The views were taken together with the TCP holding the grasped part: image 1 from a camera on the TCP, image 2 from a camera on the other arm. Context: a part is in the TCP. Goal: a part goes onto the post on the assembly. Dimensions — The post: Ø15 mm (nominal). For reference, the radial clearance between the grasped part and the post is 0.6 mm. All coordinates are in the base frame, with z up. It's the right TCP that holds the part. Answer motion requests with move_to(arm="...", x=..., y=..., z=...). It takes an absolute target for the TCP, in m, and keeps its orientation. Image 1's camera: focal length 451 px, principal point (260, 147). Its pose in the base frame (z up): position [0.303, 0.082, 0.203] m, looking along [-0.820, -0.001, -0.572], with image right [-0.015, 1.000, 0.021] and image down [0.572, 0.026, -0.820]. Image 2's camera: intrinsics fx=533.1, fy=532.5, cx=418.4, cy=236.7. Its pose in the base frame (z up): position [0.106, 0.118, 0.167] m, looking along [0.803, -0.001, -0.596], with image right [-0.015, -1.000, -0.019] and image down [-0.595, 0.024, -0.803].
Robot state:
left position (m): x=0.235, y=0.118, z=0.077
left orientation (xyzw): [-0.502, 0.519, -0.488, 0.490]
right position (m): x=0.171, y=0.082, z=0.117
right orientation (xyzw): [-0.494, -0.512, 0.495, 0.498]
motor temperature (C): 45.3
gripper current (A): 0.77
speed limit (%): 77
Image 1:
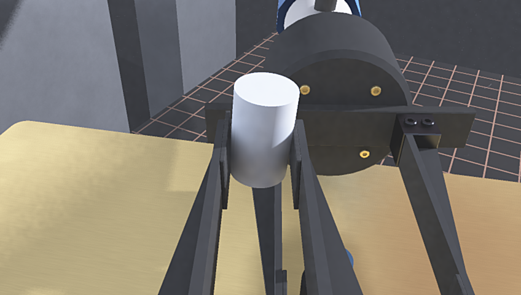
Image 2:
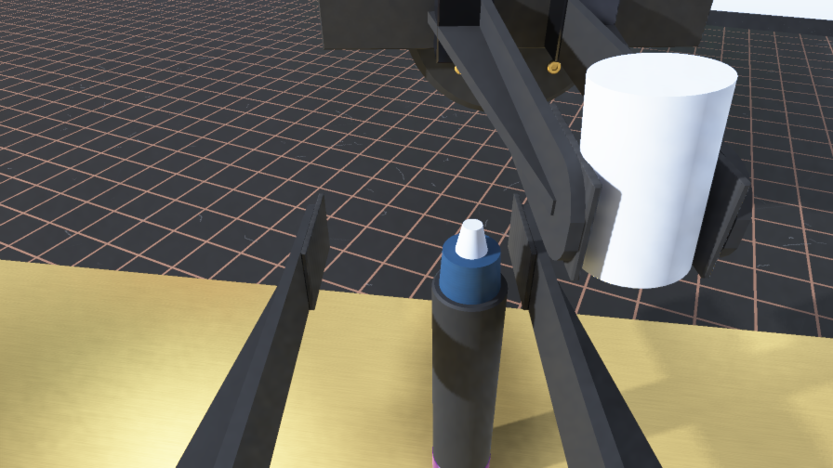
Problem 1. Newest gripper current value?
0.77 A

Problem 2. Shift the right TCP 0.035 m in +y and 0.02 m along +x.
move_to(arm="right", x=0.191, y=0.117, z=0.117)
